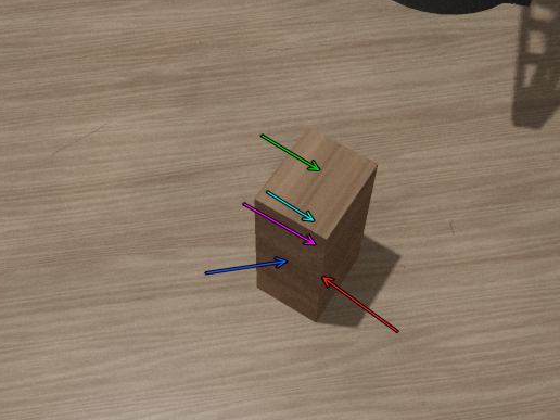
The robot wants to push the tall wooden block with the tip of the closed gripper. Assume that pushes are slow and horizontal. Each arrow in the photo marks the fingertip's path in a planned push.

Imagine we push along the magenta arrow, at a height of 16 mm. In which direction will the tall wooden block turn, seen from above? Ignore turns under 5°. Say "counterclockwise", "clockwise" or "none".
clockwise
